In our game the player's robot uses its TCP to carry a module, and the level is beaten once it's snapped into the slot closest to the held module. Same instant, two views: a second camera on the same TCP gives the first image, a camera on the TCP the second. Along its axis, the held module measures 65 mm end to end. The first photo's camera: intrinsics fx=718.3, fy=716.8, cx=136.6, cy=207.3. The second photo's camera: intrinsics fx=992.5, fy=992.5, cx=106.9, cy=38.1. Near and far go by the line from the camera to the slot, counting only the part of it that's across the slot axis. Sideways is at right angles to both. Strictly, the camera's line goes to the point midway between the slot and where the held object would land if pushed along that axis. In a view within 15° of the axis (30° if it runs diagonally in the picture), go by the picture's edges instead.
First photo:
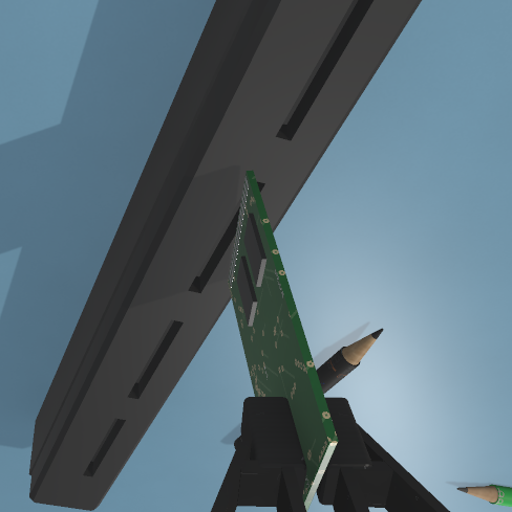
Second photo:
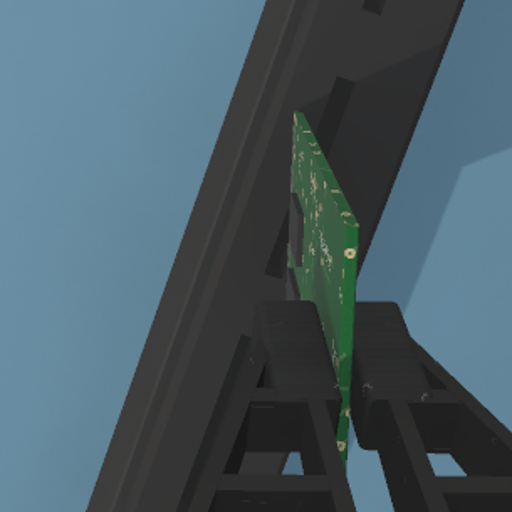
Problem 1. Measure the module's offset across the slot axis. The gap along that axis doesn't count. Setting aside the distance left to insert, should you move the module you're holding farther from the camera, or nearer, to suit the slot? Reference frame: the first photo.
Farther
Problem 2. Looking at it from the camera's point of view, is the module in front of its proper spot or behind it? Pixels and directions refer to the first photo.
front
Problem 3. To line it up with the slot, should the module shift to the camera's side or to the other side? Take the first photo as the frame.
the other side
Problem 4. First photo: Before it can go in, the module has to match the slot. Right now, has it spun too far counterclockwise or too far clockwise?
counterclockwise
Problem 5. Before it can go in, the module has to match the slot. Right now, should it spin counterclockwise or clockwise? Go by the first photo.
clockwise
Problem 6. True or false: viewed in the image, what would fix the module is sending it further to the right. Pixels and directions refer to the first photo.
False
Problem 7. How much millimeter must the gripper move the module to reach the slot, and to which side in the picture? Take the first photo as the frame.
4.1 mm to the left
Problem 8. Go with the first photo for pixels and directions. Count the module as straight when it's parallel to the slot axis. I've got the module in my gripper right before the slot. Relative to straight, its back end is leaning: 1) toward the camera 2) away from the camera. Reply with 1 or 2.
2
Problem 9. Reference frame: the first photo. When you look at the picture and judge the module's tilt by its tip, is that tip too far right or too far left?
The tip is too far left.
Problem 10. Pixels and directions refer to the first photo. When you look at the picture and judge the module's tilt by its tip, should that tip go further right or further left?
The tip should go further right.
